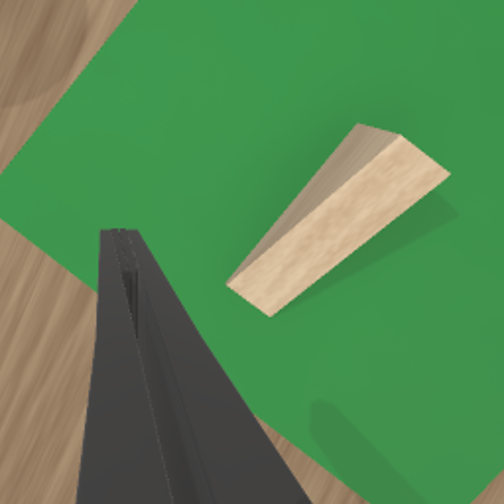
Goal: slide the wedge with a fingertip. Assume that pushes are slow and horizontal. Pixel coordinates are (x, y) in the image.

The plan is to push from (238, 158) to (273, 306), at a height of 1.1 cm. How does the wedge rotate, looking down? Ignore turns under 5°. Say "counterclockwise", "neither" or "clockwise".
counterclockwise
